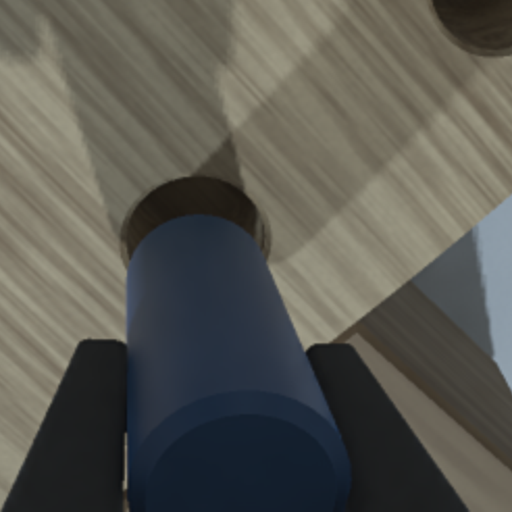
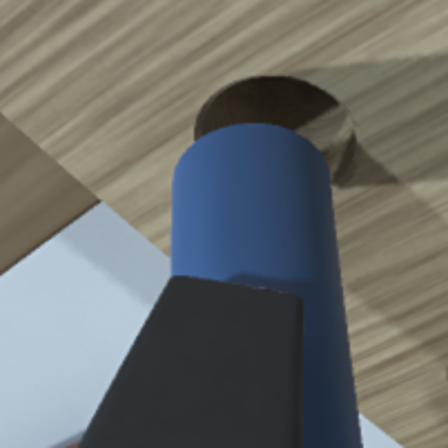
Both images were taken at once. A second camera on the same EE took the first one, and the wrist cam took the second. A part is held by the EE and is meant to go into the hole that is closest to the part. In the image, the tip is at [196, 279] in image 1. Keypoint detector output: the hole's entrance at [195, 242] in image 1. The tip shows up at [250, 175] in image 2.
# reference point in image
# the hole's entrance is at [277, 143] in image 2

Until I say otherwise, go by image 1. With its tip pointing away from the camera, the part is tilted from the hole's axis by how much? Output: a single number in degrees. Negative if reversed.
+9
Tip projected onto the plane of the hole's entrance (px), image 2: [258, 140]
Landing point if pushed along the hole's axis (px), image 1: [194, 258]
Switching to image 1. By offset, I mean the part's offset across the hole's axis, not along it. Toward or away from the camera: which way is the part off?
Away from the camera
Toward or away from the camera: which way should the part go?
Toward the camera
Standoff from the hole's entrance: 0.004 m
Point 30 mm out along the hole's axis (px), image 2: [230, 427]
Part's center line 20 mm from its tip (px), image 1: [213, 358]
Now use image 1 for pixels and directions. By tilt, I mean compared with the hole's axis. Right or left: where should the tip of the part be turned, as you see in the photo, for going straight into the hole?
right
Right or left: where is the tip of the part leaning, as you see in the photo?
left
